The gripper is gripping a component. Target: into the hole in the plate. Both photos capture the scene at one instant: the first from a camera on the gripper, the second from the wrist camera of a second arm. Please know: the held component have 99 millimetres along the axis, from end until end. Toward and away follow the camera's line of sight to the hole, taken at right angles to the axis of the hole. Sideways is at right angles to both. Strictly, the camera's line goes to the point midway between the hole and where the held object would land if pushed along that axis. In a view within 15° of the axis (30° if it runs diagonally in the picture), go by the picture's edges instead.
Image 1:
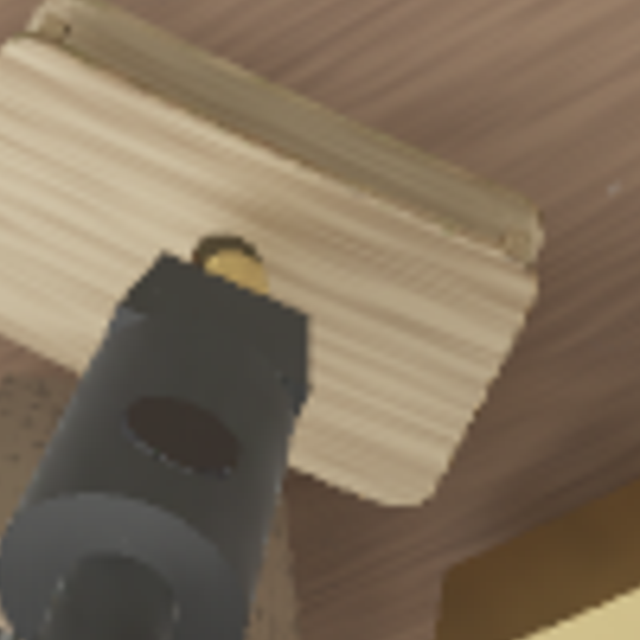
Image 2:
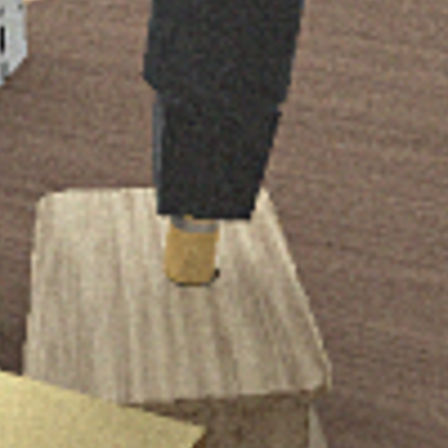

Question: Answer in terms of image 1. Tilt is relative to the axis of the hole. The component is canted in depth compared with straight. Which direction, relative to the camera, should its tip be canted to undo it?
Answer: Toward the camera

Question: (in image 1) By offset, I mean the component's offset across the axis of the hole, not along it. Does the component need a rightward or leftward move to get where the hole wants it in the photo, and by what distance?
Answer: Leftward, 1.7 mm

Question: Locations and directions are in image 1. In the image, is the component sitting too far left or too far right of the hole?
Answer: Right

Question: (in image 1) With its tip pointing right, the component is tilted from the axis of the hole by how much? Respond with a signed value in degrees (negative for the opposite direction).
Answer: -1
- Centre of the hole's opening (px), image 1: (227, 265)
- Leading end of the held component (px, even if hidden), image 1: (235, 281)
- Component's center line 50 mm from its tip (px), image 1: (155, 498)
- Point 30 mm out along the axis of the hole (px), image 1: (165, 405)
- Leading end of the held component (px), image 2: (187, 272)
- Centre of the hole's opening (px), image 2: (192, 273)
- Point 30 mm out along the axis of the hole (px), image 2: (192, 99)
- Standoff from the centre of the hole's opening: 1.1 mm
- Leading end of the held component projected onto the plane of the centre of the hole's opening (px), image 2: (187, 278)
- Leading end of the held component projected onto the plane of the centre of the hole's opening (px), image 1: (237, 276)
